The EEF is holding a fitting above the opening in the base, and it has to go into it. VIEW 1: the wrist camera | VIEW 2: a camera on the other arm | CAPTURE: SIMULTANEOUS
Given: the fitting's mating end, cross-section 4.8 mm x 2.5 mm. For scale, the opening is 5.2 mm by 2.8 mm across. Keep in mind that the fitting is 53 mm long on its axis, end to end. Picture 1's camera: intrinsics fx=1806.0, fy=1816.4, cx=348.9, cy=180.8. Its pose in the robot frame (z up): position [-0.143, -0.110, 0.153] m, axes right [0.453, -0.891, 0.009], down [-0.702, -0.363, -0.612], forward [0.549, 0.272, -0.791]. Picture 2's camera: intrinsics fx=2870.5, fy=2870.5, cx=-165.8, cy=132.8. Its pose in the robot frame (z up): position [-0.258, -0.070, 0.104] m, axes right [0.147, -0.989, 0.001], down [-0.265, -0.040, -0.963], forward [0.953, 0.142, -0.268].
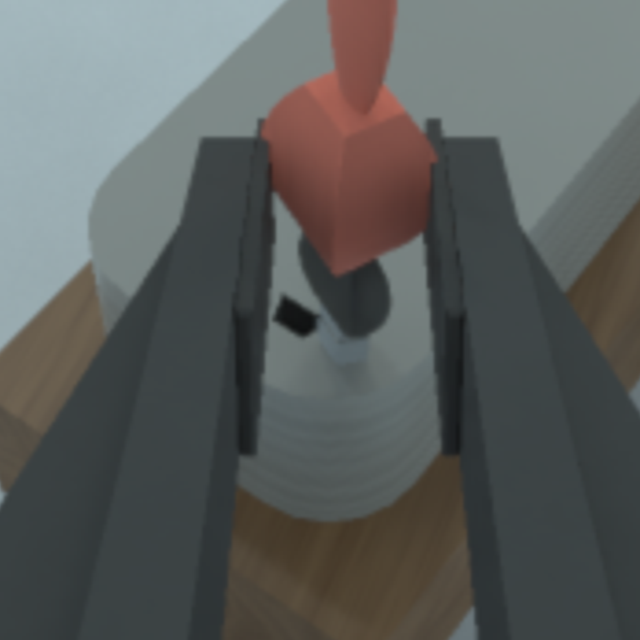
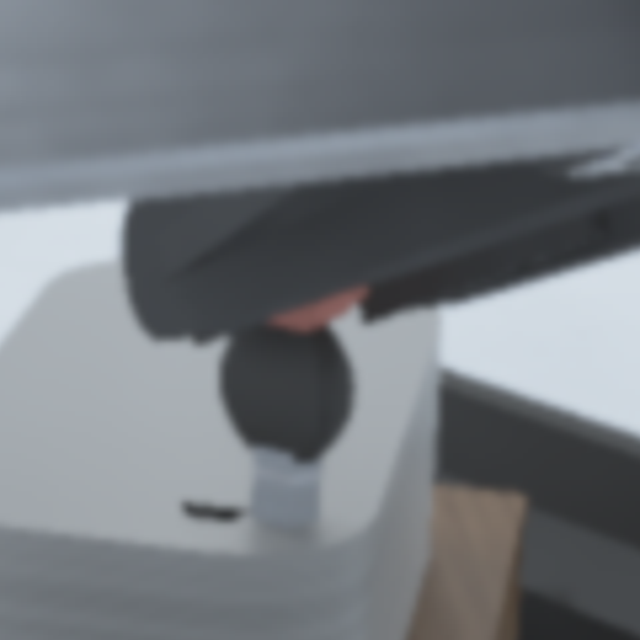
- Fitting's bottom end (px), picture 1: (340, 346)
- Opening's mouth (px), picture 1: (296, 318)
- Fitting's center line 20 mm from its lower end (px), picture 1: (349, 193)
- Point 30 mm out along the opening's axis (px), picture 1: (290, 86)
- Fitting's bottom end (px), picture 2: (279, 518)
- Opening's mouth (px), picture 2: (212, 512)
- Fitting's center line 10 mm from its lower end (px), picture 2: (286, 381)
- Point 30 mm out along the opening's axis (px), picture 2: (228, 99)
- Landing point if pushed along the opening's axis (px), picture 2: (278, 521)
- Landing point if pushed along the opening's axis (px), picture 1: (340, 347)
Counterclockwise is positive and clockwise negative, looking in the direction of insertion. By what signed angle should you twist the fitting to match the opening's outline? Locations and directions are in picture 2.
+23°
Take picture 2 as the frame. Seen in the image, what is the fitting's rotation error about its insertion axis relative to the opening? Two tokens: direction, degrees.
clockwise 23
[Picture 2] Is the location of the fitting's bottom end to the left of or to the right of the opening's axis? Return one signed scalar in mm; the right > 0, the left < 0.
4.6
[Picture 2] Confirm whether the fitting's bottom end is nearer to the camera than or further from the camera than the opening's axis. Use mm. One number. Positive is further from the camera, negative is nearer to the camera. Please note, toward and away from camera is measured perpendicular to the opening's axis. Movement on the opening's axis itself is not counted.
-0.9
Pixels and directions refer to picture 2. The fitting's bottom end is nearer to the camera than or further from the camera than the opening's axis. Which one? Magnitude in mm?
0.9 mm nearer
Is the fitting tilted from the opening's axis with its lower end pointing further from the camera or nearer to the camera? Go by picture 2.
Nearer
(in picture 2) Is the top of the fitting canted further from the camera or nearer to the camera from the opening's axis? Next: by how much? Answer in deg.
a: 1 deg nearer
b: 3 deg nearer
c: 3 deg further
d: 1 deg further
c
